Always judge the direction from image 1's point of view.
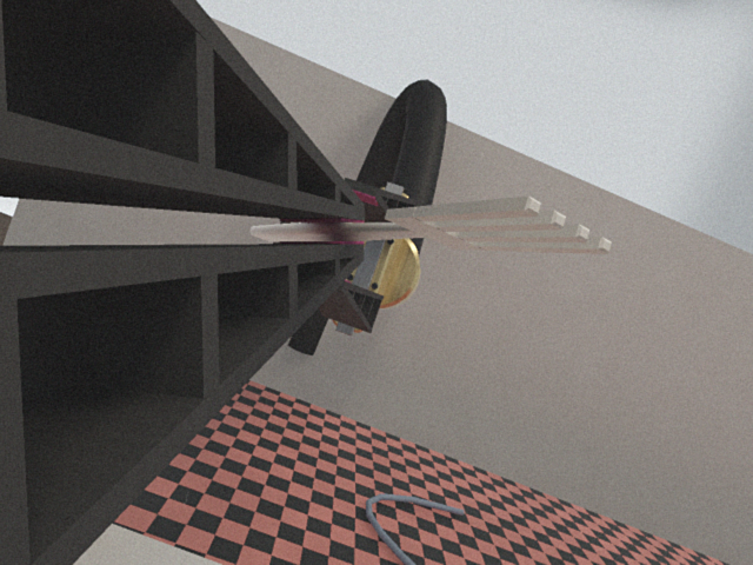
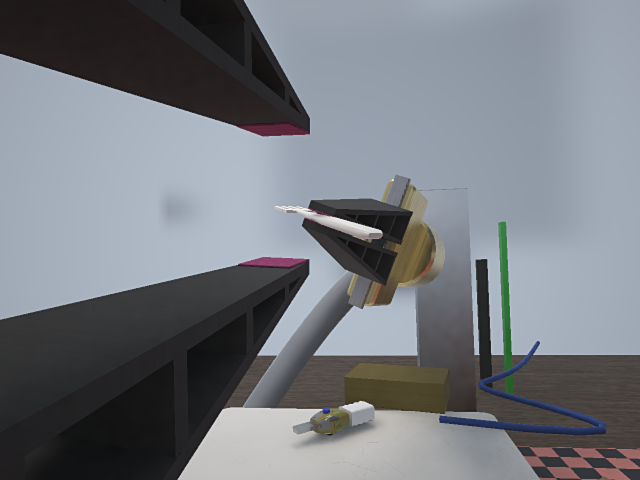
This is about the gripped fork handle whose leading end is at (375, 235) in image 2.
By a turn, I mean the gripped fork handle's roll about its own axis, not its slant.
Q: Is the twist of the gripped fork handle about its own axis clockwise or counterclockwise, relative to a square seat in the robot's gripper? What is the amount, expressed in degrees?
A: Clockwise, 19°

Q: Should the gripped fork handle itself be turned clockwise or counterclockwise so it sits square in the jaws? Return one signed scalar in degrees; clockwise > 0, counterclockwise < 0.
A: -19
